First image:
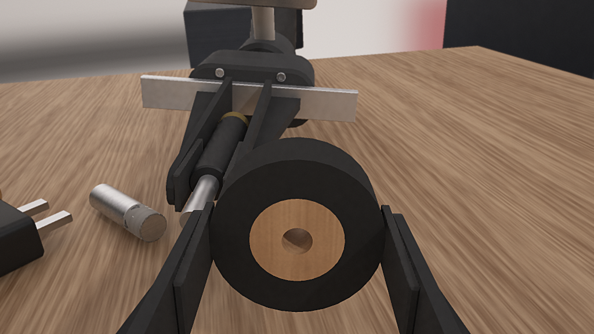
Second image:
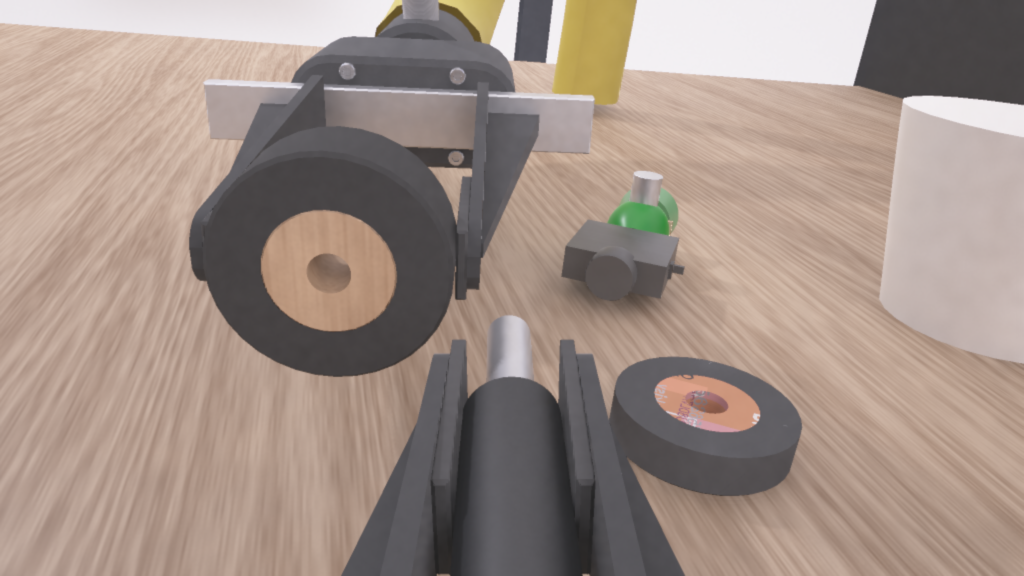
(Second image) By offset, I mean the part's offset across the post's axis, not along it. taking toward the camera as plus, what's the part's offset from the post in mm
+1.9 mm
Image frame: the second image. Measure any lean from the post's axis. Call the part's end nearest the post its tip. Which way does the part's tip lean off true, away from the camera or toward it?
Away
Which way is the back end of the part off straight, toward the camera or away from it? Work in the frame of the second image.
Toward the camera, by 1.7°.
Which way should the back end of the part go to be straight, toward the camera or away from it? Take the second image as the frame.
Away from the camera, by 1.7°.
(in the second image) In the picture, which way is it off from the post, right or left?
left
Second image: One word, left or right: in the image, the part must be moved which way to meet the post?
right
